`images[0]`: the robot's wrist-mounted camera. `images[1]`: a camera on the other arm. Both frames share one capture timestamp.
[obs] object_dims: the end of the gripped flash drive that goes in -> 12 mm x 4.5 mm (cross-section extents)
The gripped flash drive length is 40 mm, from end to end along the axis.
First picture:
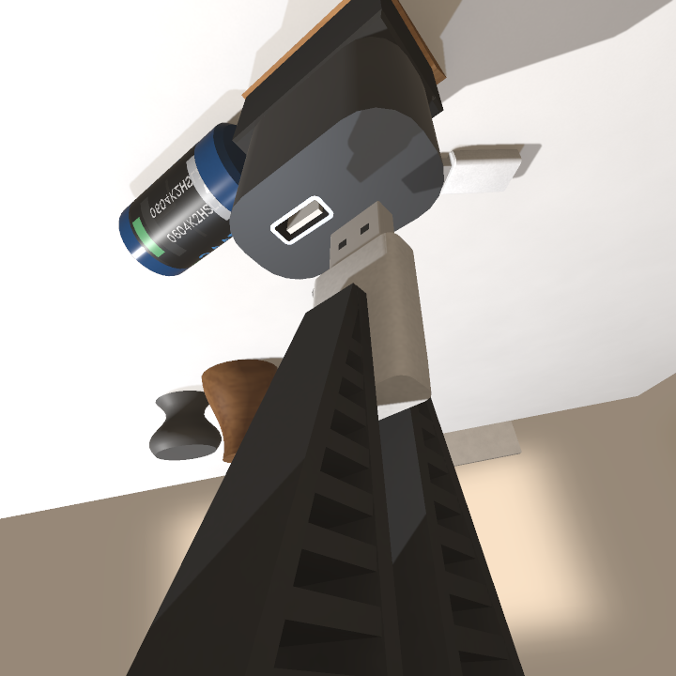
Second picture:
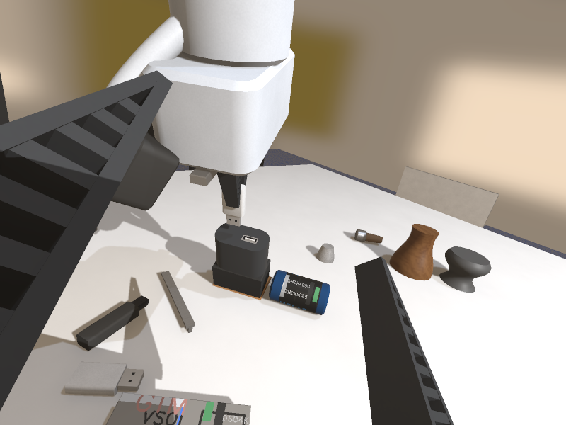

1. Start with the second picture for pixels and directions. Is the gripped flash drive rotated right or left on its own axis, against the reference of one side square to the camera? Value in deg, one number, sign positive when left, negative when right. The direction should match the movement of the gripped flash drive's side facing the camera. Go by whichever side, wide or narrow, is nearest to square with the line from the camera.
20

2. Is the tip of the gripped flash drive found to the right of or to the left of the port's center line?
Left

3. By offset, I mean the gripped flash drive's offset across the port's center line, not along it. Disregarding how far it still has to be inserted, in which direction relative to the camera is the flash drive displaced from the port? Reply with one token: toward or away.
away

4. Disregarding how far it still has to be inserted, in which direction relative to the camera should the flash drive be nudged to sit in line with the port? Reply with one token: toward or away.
toward

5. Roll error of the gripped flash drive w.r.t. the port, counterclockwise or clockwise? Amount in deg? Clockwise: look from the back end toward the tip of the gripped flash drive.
4° counterclockwise

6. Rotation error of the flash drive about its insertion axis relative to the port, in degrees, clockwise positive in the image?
-4
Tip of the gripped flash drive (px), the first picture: (360, 224)
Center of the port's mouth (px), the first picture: (301, 221)
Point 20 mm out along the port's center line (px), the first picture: (294, 283)
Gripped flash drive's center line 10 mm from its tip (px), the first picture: (361, 259)
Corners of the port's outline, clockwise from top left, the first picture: (273, 228), (315, 198), (330, 214), (288, 241)
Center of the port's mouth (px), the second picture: (249, 239)
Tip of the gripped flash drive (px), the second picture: (234, 223)
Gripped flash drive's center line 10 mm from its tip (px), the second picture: (233, 214)
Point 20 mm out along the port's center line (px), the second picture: (250, 222)
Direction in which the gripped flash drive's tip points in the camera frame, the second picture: [-0.10, 0.77, 0.63]
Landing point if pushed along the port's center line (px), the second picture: (234, 234)
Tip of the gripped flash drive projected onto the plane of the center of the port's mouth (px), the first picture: (359, 187)
